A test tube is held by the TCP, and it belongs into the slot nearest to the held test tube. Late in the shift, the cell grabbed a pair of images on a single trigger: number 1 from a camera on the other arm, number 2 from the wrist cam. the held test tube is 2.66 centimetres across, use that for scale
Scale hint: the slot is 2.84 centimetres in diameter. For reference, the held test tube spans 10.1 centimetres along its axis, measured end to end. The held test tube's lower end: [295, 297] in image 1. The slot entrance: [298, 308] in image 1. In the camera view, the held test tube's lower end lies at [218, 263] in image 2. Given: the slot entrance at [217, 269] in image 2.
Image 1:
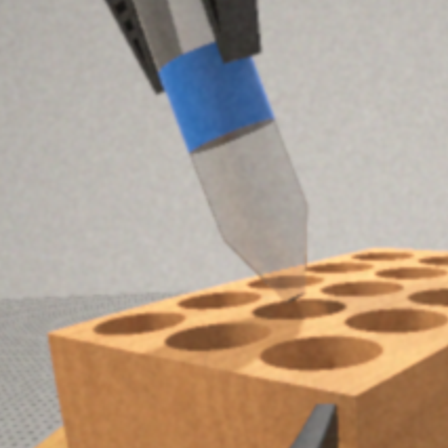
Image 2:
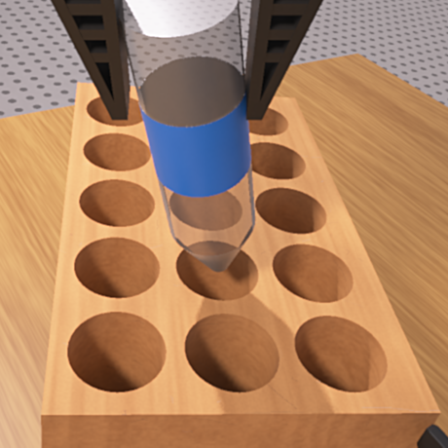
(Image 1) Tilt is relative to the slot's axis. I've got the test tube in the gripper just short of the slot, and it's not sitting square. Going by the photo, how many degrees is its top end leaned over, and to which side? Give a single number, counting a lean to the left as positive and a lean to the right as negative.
19°
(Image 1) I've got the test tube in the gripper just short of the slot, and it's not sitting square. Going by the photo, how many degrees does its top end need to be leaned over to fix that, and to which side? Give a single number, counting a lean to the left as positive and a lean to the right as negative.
-19°
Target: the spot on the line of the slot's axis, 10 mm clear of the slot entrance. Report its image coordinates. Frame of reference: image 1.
[297, 275]
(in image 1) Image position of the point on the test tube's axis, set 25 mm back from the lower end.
[263, 218]
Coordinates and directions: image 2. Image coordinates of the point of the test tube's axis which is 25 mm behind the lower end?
[211, 217]
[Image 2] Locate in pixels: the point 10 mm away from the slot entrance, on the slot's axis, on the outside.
[222, 247]
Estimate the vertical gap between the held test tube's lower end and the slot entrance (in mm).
4
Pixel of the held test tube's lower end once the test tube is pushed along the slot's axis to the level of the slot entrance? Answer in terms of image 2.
[217, 271]
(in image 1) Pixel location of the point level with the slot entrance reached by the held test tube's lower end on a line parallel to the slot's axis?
[296, 309]
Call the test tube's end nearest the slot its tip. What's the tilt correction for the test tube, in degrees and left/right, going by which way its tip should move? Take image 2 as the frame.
12° left
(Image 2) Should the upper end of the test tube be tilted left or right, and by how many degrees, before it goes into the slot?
Right, 12 degrees
